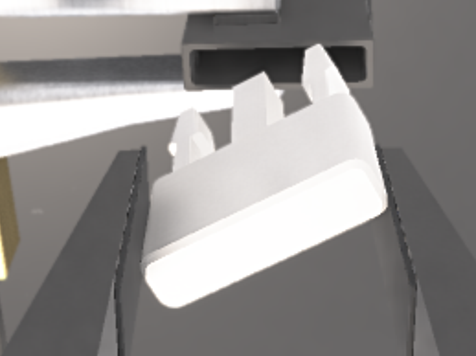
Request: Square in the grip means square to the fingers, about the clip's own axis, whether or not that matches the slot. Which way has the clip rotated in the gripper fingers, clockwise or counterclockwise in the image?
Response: Counterclockwise
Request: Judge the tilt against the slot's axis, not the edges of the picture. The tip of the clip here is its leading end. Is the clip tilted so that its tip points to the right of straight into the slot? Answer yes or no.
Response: no
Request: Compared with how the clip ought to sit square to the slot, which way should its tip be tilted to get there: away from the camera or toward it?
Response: Toward it
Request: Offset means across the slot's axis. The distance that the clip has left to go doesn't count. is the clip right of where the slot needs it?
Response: no
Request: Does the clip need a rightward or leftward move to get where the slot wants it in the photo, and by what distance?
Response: Rightward, 3.9 mm
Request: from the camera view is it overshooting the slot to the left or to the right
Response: to the left
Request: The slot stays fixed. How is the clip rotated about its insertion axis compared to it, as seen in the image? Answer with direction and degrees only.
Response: counterclockwise 26 degrees
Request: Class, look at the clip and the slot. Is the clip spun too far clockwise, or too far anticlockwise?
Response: anticlockwise
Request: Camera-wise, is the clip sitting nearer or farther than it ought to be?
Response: farther
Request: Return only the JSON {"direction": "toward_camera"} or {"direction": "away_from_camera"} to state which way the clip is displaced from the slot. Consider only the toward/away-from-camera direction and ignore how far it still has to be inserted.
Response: {"direction": "away_from_camera"}
